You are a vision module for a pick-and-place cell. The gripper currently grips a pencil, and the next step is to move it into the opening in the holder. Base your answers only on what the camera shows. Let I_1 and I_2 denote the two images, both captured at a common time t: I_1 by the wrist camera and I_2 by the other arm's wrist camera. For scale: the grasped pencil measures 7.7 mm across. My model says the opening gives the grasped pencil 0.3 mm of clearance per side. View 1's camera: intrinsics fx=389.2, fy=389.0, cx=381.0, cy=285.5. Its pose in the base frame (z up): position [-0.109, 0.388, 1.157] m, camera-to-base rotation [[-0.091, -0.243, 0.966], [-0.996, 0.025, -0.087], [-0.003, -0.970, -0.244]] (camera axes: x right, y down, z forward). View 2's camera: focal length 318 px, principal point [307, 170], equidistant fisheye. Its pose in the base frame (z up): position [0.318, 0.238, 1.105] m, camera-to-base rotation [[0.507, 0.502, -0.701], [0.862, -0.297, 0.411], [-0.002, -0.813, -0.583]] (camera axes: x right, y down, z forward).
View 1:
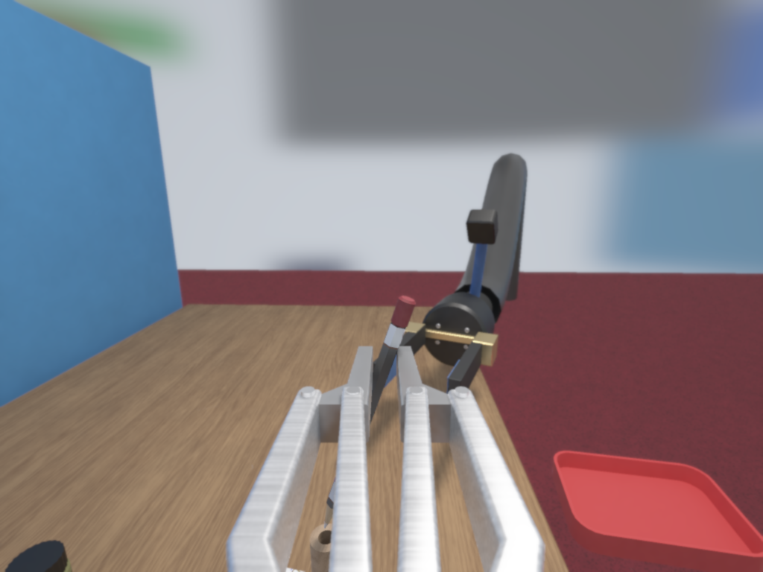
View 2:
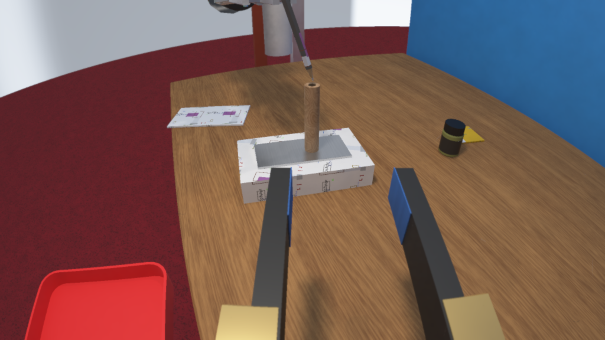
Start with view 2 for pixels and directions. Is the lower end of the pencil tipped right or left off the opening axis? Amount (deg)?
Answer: Right, 17°

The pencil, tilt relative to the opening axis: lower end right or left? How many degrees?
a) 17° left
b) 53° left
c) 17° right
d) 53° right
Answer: c

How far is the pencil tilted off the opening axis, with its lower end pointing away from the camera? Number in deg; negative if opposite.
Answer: 8

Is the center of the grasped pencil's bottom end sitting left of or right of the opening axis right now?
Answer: Right

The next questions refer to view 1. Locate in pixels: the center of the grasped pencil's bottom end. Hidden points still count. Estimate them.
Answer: [324, 527]

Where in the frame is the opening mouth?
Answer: [326, 537]

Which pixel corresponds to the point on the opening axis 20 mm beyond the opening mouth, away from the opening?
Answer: [324, 503]

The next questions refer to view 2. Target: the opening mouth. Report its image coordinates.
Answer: [312, 85]

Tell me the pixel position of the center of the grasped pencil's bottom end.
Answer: [313, 80]

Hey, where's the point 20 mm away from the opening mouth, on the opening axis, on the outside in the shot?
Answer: [312, 66]

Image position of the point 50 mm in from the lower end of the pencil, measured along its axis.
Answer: [298, 37]

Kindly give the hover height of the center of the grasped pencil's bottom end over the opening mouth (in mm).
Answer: 4.7 mm

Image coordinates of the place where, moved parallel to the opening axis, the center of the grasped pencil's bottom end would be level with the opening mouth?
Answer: [313, 85]

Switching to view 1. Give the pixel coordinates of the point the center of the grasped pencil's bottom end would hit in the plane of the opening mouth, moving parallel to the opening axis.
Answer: [325, 535]

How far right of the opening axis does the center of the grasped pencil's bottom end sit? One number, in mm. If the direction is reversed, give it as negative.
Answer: -0.6

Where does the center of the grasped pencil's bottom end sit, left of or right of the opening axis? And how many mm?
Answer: Left, 0.6 mm
